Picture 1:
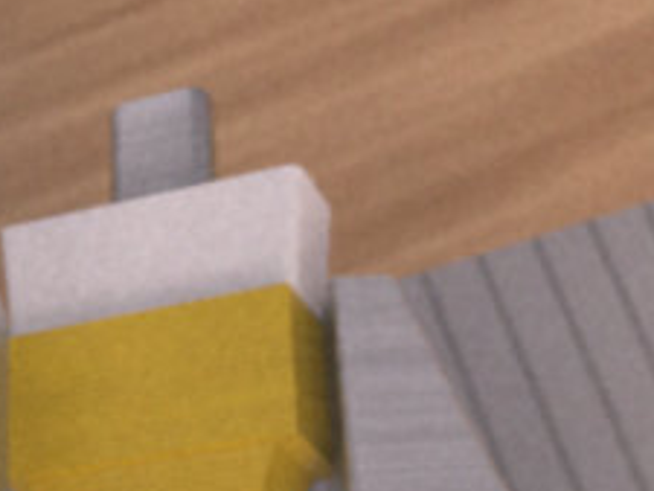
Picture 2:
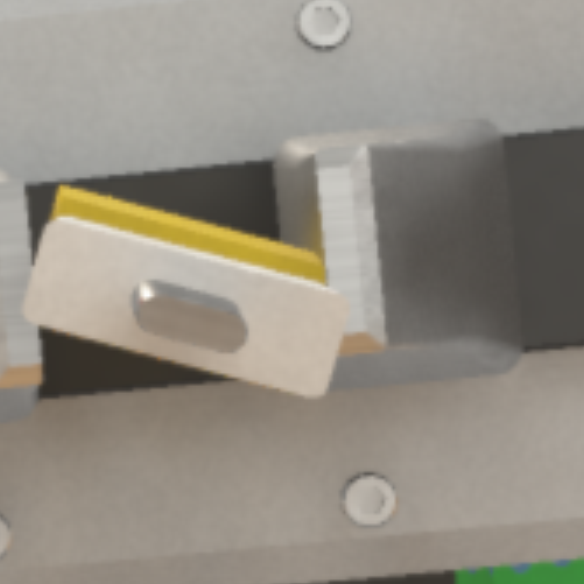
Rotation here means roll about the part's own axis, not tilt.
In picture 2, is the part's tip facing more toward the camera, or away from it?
toward
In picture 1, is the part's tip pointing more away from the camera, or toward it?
away
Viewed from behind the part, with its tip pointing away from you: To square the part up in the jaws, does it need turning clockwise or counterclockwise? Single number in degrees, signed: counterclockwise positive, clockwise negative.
-21
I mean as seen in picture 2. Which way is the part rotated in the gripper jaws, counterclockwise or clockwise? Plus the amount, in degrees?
clockwise, 21 degrees
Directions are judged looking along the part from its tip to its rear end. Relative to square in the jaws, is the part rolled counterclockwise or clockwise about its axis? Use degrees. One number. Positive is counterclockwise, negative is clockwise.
-21
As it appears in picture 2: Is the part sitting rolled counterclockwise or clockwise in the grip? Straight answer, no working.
clockwise
